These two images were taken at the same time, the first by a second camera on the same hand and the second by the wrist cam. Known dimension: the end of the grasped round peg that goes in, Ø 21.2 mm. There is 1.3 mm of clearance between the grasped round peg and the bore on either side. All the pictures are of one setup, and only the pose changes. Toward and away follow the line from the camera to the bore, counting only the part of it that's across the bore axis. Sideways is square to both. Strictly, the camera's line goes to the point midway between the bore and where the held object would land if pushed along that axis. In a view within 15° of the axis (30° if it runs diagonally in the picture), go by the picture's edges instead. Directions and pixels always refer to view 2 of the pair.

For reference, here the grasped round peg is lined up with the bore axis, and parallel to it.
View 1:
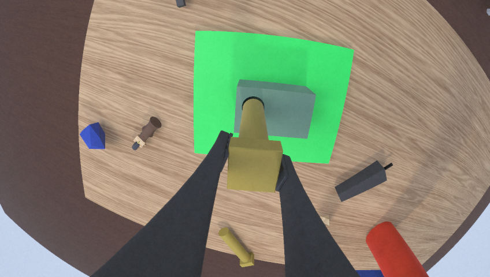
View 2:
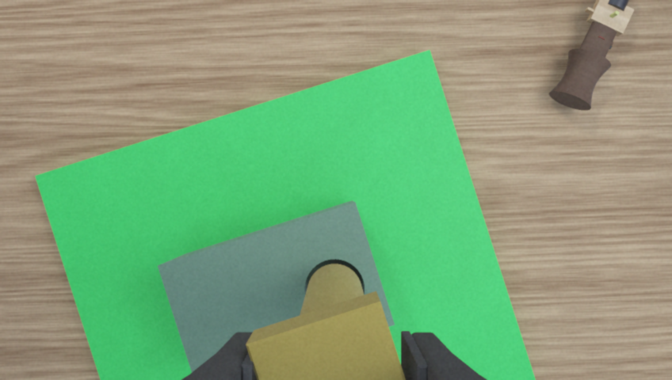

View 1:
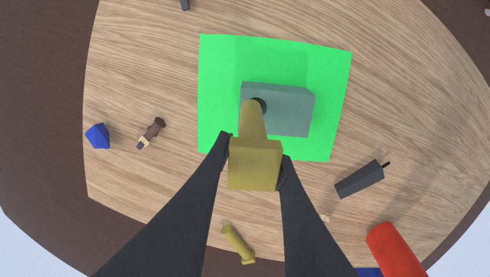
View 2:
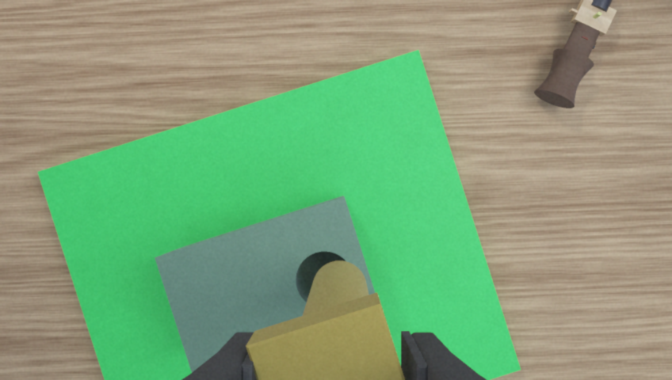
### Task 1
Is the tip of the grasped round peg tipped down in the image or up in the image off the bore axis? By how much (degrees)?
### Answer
0.6° up
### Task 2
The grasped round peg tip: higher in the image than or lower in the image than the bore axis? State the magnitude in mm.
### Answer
0.7 mm lower
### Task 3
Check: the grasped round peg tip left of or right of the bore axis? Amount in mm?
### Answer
6.2 mm right
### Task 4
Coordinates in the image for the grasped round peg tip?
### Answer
x=339, y=287
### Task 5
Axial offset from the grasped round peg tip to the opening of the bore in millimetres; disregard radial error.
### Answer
Can't tell exactly from this far: probably 0 to 19 mm. A closer look would help.

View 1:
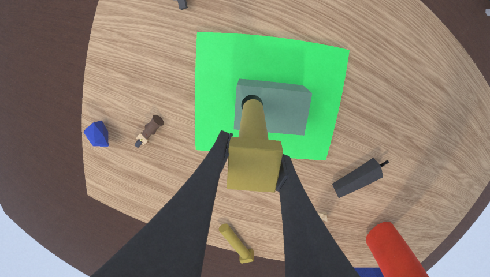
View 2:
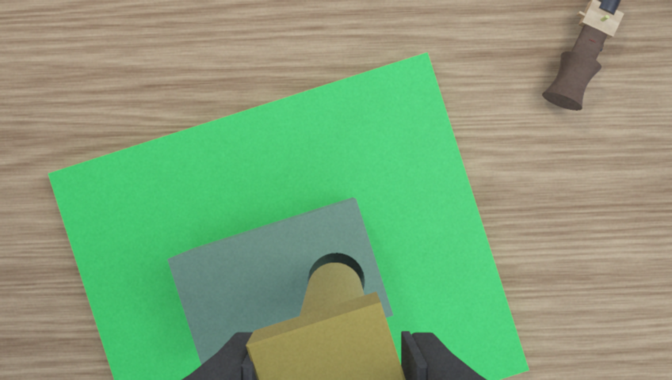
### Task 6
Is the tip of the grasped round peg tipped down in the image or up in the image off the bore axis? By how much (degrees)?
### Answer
0.2° up
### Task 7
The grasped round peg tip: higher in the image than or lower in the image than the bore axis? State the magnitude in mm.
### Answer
0.8 mm lower
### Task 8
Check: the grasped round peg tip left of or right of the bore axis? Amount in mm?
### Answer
0.6 mm left
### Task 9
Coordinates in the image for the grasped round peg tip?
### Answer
x=334, y=289
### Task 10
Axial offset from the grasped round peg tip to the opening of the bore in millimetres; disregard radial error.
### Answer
Can't tell exactly from this far: probably 0 to 21 mm. A closer look would help.

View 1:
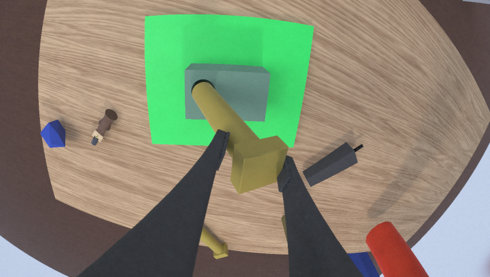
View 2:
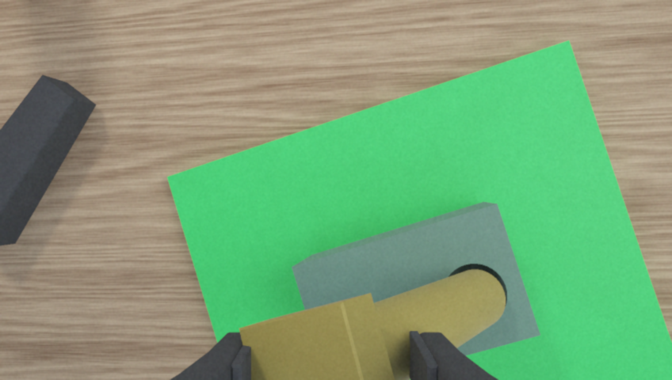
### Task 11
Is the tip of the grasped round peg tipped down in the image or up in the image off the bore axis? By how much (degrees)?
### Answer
0.2° down
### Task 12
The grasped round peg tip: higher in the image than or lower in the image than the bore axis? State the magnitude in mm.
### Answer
0.2 mm lower
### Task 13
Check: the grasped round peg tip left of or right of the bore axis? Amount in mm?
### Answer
0.2 mm right
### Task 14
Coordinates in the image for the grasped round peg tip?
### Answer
x=476, y=298
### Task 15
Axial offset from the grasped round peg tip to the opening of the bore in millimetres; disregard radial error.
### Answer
5.5 mm

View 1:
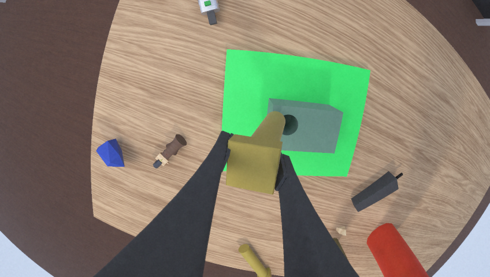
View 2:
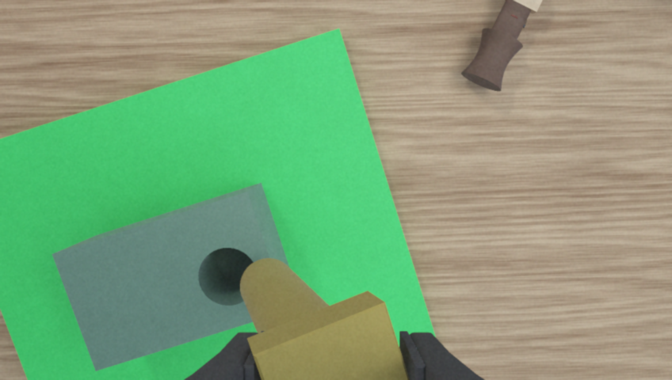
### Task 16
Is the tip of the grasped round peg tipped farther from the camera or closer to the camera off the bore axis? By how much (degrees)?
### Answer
10.5° farther
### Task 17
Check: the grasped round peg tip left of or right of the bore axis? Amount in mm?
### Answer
15.2 mm right
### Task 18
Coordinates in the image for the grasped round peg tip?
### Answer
x=267, y=285
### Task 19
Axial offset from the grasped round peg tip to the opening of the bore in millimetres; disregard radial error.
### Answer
10.8 mm
